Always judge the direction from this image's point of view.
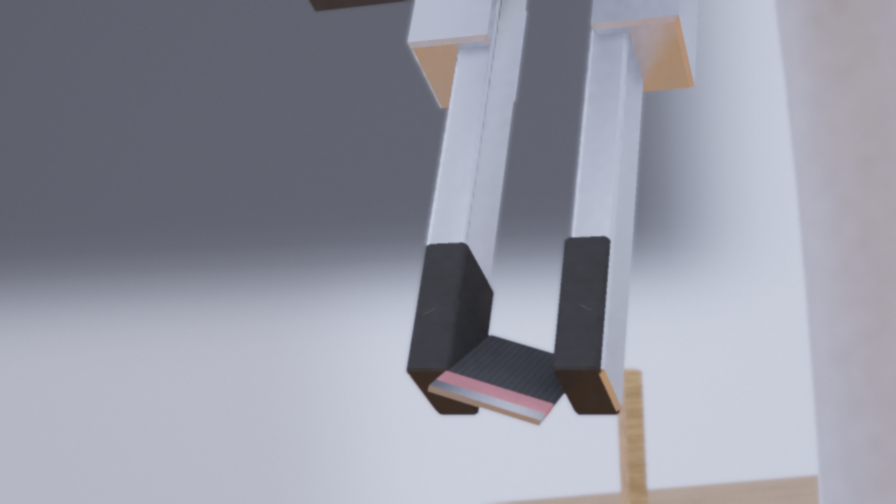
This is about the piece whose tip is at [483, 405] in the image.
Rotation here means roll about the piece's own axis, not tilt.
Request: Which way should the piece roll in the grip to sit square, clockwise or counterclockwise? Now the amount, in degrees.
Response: counterclockwise, 18 degrees
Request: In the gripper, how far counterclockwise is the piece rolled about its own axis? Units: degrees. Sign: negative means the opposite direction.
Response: -18
